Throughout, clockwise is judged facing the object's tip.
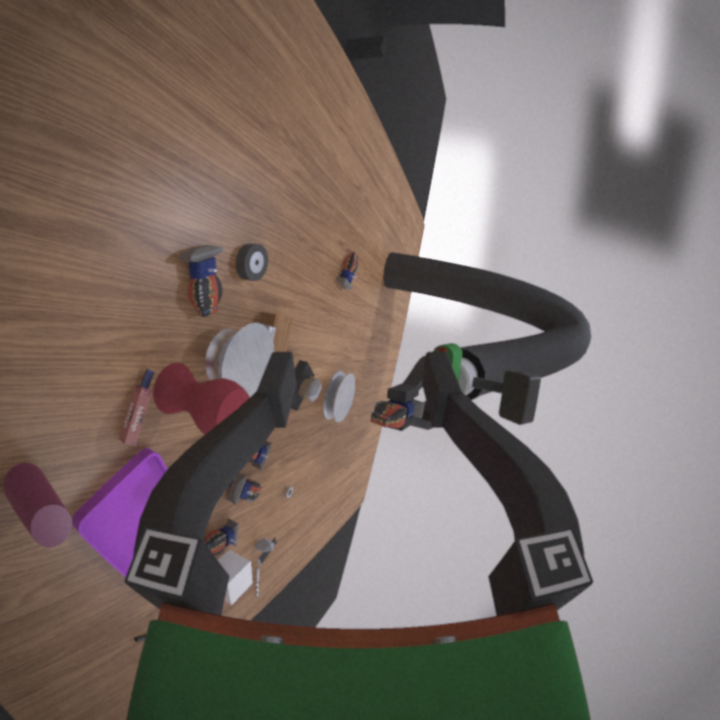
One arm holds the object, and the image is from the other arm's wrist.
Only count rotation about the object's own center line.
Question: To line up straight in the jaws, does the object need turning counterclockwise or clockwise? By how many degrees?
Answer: 7° counterclockwise
